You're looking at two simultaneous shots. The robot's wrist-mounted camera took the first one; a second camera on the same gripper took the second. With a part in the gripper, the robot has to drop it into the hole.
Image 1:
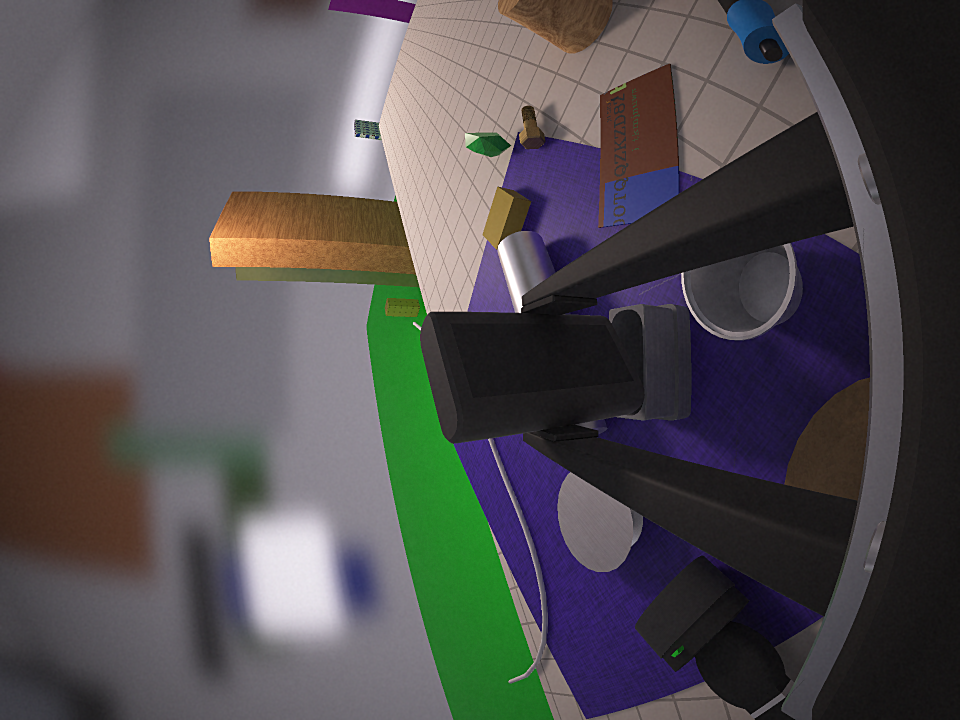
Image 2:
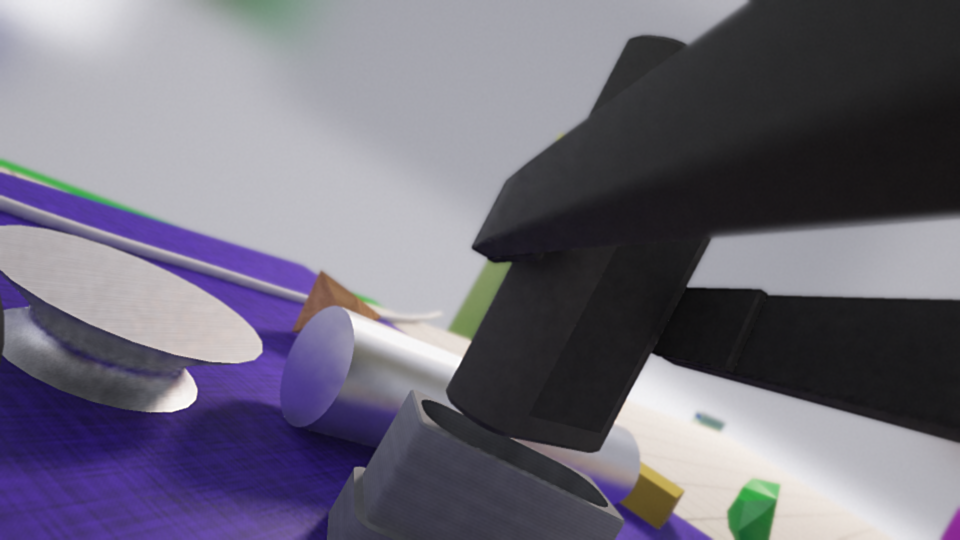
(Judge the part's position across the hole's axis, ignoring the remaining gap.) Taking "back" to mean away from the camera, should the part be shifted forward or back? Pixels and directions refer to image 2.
forward
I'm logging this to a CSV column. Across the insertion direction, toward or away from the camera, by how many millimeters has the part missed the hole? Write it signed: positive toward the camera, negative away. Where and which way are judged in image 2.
-1
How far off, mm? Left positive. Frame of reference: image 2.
1 mm
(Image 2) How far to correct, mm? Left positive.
-1 mm
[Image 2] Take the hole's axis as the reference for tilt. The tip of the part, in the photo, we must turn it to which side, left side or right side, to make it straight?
left
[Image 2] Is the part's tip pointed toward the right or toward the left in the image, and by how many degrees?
Toward the right, 2°
